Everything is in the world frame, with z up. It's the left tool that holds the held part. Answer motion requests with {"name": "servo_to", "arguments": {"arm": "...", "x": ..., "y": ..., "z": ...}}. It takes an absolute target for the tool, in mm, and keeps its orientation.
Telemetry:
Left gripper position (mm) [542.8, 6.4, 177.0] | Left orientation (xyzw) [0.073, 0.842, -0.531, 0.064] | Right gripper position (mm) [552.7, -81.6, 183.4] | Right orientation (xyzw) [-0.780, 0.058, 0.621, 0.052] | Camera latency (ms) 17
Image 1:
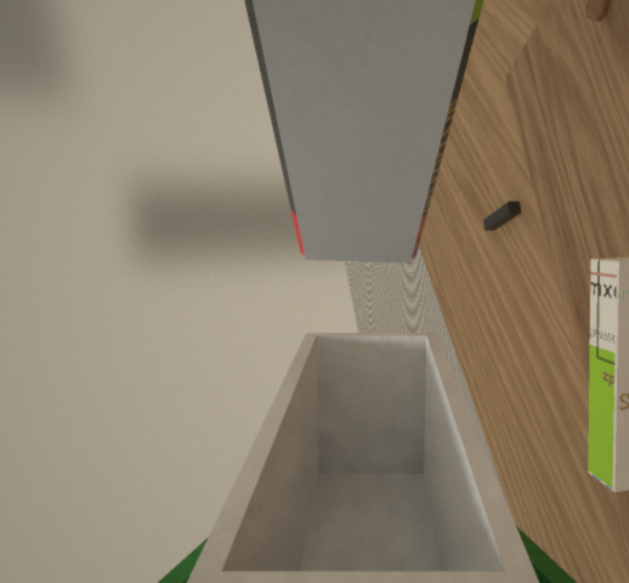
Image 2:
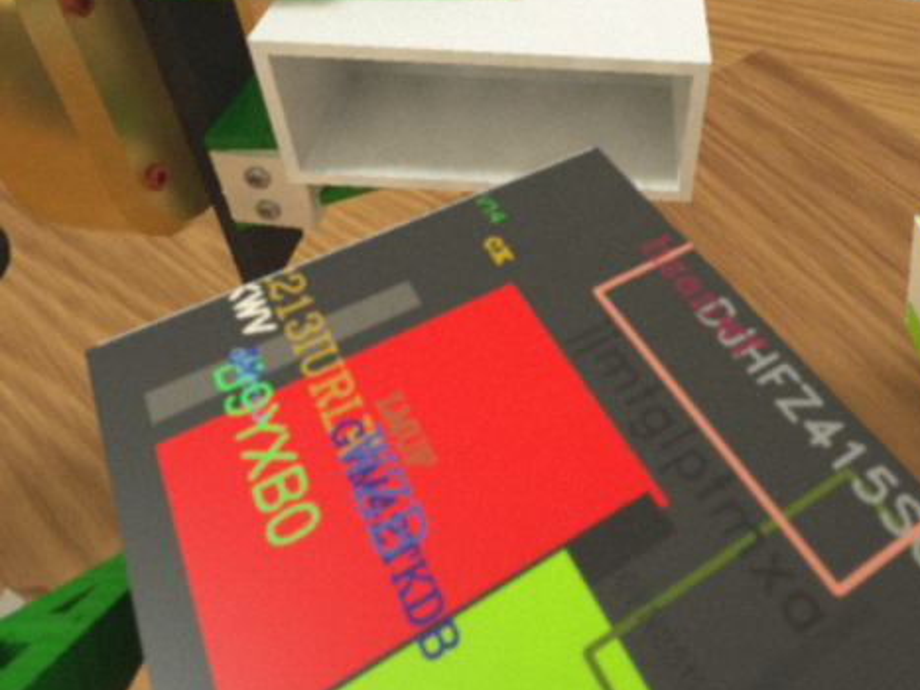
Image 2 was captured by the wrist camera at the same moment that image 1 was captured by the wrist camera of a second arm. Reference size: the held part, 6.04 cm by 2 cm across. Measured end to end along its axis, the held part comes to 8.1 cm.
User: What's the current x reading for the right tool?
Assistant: 552.7
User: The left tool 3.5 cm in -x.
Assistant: {"name": "servo_to", "arguments": {"arm": "left", "x": 507.8, "y": 6.4, "z": 177.0}}
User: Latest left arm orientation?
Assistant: [0.073, 0.842, -0.531, 0.064]
